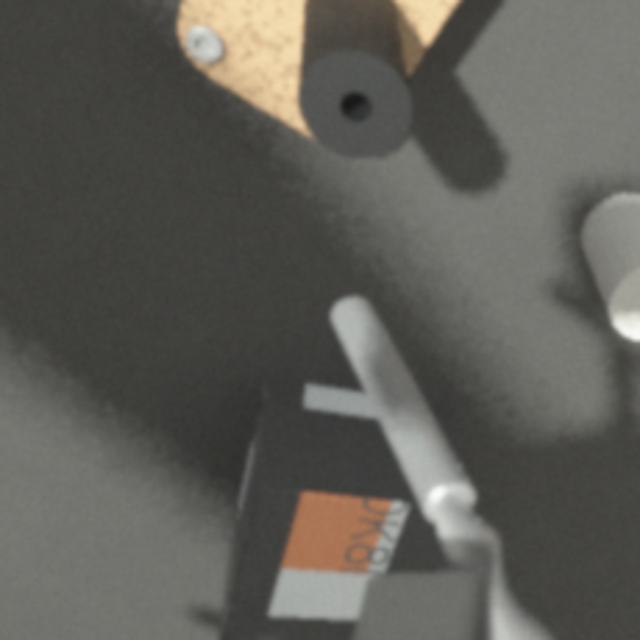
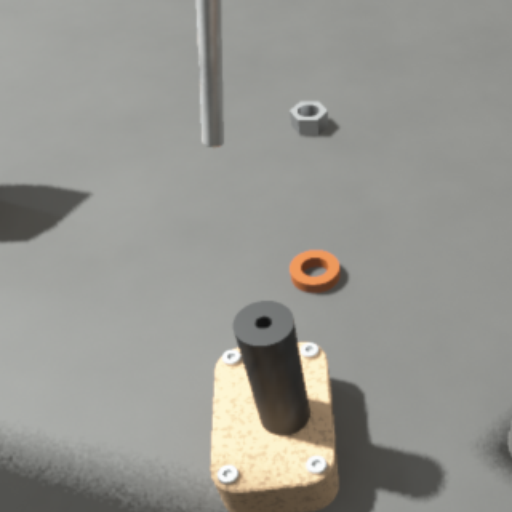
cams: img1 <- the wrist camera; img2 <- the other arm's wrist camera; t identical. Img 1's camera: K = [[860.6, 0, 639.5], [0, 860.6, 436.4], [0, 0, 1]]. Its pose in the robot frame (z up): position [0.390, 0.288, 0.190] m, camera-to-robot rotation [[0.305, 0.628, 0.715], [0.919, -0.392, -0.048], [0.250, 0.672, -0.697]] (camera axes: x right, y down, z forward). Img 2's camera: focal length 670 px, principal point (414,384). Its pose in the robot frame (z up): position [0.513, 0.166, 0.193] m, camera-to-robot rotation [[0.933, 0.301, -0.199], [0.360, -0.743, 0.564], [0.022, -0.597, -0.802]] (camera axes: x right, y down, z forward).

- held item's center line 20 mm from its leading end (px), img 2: (209,34)
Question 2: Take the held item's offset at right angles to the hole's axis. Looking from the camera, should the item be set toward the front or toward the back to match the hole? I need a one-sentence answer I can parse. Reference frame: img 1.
It should be set toward the back.
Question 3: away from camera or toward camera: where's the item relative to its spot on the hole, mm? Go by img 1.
toward camera, 1 mm
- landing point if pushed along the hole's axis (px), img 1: (345,102)
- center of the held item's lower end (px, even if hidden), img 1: (351,313)
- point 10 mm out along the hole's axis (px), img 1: (357,136)
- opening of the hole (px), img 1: (356,107)
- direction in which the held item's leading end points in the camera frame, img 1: [-0.48, -0.60, 0.64]
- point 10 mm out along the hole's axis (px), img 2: (257,295)
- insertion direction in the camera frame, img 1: [-0.25, -0.67, 0.70]
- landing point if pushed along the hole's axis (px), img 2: (257,323)
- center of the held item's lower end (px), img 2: (213,143)
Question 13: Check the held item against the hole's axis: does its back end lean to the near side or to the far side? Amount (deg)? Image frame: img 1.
near side, 3°
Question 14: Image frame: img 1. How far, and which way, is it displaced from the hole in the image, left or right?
1 mm left
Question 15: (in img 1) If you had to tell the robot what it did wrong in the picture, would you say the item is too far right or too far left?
I'd say it's too far left.
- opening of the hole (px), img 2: (263,322)
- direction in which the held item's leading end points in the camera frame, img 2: [-0.17, 0.73, 0.66]
